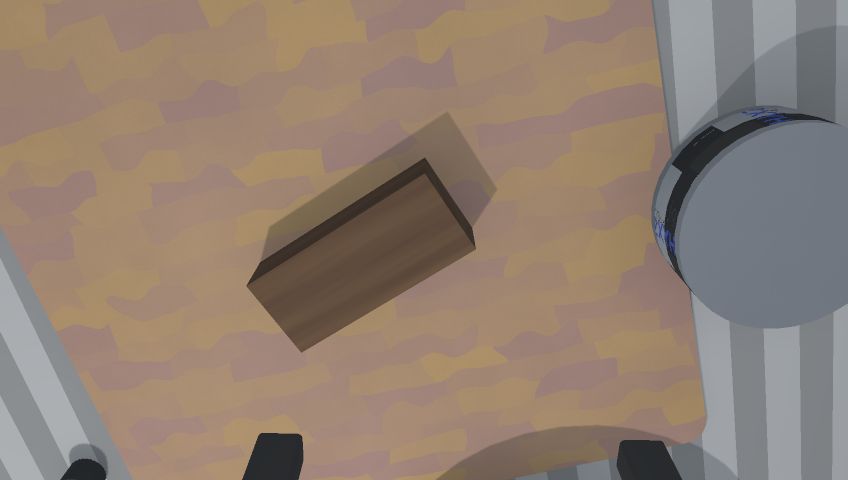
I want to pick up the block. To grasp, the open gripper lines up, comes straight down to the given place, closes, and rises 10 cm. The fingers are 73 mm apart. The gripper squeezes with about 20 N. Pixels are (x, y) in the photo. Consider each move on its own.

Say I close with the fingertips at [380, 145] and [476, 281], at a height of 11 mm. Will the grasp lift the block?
Yes

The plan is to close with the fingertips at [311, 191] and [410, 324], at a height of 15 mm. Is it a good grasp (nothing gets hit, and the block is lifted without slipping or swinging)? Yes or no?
Yes

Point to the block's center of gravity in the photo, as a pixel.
[362, 256]

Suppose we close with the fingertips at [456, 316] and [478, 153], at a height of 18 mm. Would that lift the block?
No.

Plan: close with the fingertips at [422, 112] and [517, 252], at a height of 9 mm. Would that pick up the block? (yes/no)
no

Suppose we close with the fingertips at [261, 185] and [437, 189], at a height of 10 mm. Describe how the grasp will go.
A finger hits the block on the way in.

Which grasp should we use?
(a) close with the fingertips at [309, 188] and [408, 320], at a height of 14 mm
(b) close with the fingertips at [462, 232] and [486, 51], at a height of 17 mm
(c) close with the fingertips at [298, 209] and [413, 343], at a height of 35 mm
(a)

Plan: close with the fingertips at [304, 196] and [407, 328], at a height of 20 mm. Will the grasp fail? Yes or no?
No

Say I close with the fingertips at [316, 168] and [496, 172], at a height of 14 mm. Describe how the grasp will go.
It slips out as the fingers close.

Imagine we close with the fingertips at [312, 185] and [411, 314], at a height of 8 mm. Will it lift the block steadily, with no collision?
Yes.

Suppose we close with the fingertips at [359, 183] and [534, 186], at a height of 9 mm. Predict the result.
A finger catches its edge, and pushes it aside.

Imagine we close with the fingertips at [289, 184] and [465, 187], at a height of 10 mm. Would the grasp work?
No.
